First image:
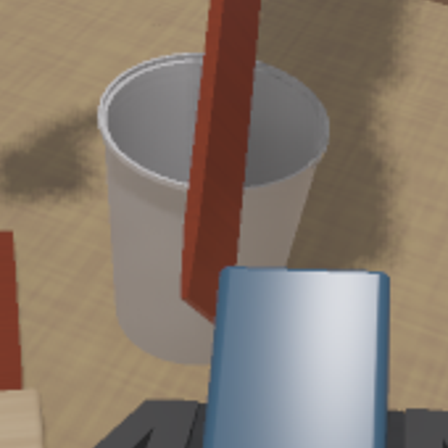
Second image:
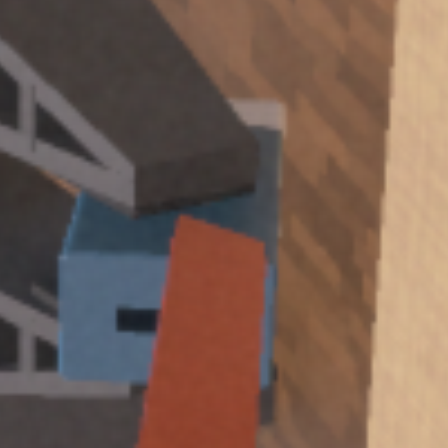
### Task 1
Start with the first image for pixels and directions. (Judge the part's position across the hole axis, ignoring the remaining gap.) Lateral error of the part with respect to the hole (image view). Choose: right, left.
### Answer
Left

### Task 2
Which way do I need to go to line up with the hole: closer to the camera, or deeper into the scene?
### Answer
Closer to the camera.

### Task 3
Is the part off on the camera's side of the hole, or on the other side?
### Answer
the other side
